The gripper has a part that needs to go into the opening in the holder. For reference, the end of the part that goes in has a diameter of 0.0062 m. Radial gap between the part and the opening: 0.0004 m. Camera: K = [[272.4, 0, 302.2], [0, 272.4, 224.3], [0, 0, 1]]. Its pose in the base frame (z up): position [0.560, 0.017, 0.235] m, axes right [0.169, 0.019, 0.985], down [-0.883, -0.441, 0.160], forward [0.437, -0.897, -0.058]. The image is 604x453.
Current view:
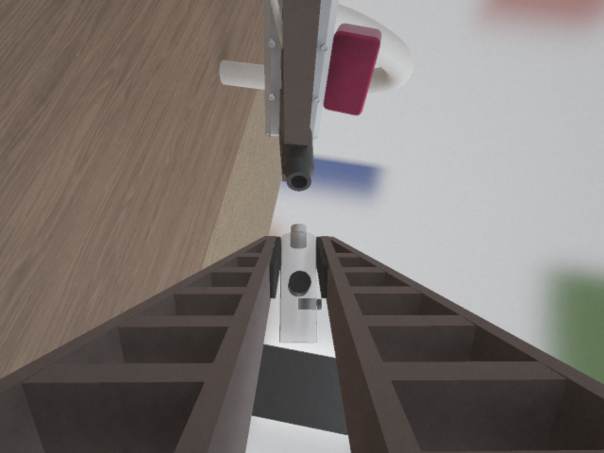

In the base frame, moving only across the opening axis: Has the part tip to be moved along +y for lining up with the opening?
Yes
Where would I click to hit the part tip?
[298, 226]
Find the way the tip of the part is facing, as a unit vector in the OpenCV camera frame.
[0.00, -0.90, 0.43]
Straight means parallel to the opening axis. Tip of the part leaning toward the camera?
Yes
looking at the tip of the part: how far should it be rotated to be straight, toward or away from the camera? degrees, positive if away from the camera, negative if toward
+15.0°
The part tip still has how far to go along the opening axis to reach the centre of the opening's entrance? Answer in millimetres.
21.4 mm
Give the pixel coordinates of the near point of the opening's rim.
[298, 175]
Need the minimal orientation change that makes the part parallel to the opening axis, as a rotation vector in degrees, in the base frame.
[-3, 0, -15]
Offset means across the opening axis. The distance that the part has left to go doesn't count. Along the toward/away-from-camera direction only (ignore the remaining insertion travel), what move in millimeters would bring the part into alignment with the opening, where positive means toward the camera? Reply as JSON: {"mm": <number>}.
{"mm": 3.8}
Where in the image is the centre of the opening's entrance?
[298, 182]
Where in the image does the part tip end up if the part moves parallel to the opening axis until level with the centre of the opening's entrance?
[298, 188]
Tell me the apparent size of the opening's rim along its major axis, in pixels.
17
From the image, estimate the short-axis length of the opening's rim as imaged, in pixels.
13
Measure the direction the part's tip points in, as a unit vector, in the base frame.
[0.98, 0.02, -0.17]
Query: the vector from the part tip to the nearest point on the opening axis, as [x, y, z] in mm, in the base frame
[0.9, 3.7, -0.1]
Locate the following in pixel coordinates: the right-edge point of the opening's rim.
[307, 182]
